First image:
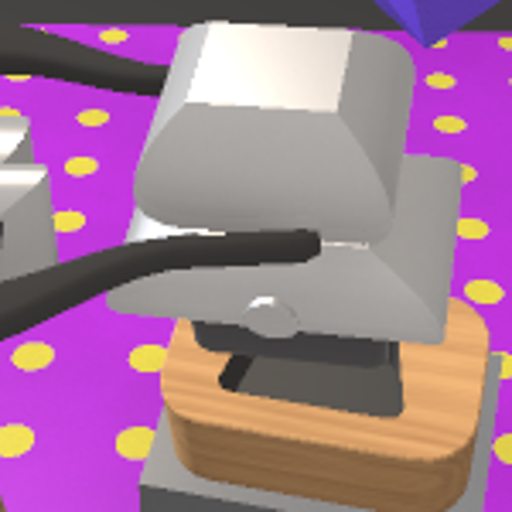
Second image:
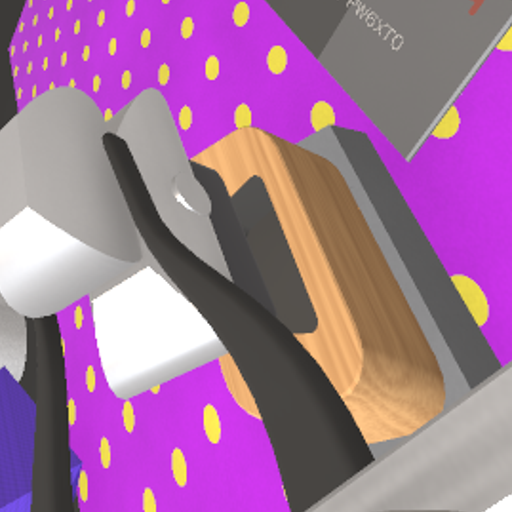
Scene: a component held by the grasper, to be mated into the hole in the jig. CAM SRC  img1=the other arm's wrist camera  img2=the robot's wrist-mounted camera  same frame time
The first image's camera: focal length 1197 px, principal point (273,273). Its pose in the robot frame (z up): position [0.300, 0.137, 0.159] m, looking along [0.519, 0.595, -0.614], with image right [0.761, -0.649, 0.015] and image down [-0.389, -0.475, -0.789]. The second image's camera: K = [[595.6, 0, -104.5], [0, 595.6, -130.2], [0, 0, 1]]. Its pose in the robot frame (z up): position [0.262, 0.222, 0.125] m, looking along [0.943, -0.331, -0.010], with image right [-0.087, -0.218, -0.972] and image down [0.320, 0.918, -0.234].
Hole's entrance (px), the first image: (318,358)
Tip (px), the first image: (298,315)
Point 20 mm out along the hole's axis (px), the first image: (316,282)
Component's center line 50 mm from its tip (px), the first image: (272,71)
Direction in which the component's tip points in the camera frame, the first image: [0.08, 0.61, 0.79]
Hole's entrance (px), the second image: (254,258)
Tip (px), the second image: (217,256)
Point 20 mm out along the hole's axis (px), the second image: (176,225)
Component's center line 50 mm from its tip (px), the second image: (5,177)
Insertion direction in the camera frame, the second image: [0.89, 0.43, 0.15]
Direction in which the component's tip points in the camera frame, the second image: [0.89, 0.42, 0.19]
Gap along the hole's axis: 11 mm
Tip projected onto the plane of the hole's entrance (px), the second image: (259,274)
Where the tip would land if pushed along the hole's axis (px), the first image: (300,354)
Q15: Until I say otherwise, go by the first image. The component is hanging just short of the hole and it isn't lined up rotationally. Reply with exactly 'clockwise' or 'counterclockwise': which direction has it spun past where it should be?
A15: counterclockwise
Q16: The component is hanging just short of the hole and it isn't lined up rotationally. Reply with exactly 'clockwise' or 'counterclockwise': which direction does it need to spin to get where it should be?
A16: clockwise
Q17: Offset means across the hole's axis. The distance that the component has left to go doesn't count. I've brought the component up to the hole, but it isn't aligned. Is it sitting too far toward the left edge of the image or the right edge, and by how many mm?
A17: The left edge, 3 mm
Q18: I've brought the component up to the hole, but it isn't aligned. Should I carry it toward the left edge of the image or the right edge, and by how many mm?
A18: The right edge, 3 mm
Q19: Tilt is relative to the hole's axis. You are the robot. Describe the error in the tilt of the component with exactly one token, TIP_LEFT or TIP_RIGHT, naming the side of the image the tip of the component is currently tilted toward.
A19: TIP_RIGHT
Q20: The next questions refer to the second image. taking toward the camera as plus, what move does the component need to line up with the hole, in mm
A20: -2 mm
